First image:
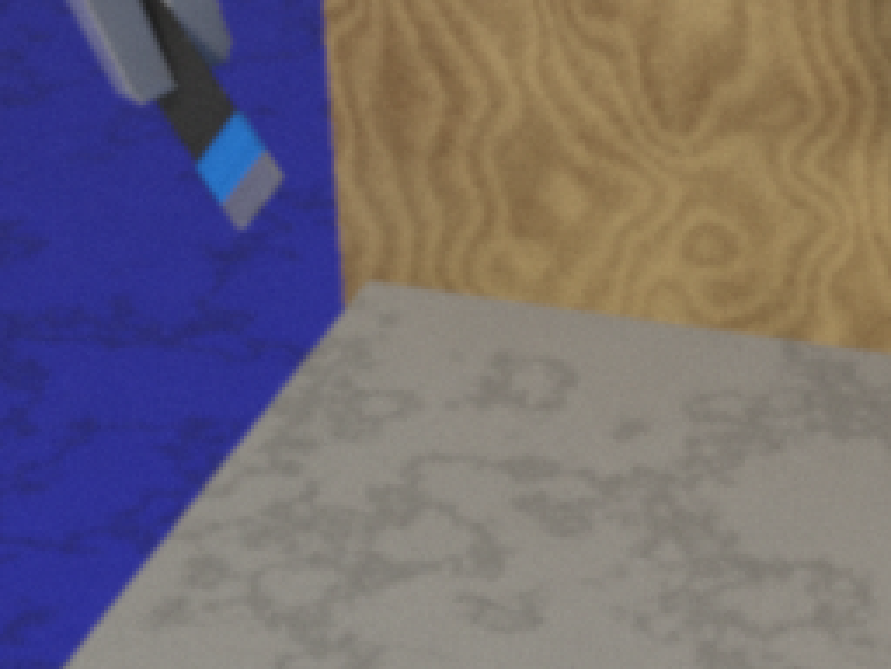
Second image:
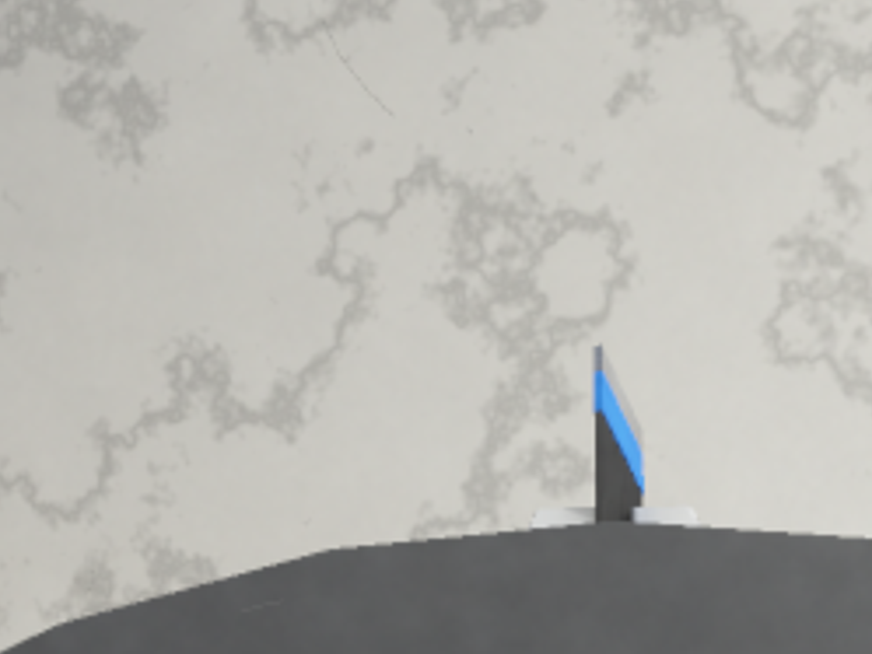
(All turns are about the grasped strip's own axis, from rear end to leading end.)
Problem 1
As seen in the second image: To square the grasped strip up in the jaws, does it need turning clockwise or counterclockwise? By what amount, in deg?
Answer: clockwise, 18.8°

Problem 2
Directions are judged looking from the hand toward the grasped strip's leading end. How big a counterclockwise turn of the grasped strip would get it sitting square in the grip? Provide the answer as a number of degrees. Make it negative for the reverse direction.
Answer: -18.8

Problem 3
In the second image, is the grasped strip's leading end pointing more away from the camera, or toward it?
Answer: away
